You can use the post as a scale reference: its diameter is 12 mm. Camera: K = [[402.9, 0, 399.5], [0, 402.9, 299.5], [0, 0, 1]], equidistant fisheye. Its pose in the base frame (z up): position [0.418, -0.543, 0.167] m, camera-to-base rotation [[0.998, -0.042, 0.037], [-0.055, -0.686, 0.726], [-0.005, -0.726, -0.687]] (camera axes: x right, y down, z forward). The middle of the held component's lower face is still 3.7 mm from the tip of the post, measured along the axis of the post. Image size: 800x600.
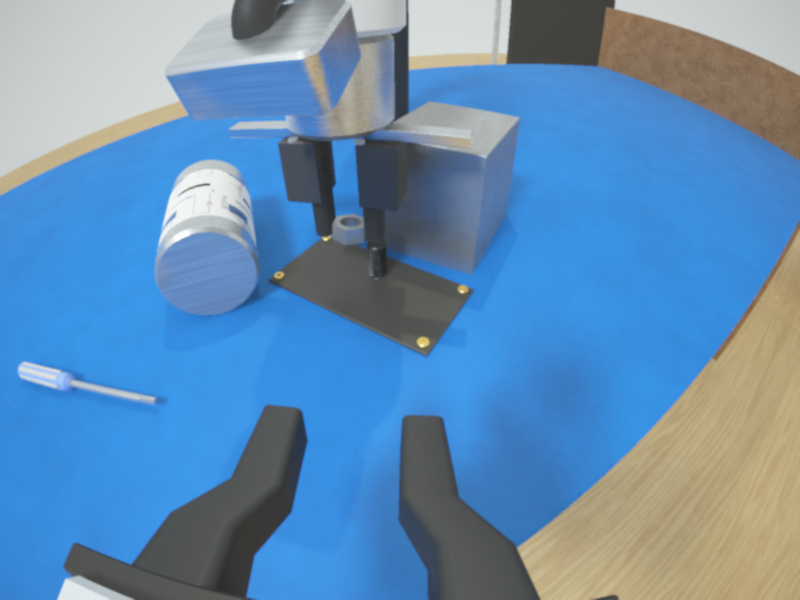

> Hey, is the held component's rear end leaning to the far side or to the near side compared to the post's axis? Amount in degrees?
Far side, 5.1°
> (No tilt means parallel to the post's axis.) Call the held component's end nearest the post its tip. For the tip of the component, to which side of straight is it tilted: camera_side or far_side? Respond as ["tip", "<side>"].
["tip", "camera_side"]
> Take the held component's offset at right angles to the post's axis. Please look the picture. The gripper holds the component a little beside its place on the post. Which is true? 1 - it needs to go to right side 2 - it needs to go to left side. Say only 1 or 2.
1
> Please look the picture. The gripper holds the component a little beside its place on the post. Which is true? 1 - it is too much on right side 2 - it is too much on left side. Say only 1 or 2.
2
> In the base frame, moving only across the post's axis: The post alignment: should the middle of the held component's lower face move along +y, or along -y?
-y
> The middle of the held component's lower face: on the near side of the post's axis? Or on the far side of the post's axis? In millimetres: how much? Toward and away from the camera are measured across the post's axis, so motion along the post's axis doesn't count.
Far side, 3.8 mm
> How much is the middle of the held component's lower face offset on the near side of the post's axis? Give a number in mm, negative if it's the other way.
-3.8
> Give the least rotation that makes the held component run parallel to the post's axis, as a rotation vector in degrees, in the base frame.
[5, -6, 0]
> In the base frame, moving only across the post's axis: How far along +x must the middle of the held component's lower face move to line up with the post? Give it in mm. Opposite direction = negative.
15.9
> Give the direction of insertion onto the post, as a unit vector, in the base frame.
[0.00, 0.00, -1.00]
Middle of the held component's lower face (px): [349, 236]
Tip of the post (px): [376, 243]
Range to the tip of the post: 24.4 cm
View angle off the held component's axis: 61.1°
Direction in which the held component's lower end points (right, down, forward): [-0.09, 0.79, 0.61]
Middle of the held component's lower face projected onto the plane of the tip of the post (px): [350, 241]
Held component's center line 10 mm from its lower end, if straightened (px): [348, 222]
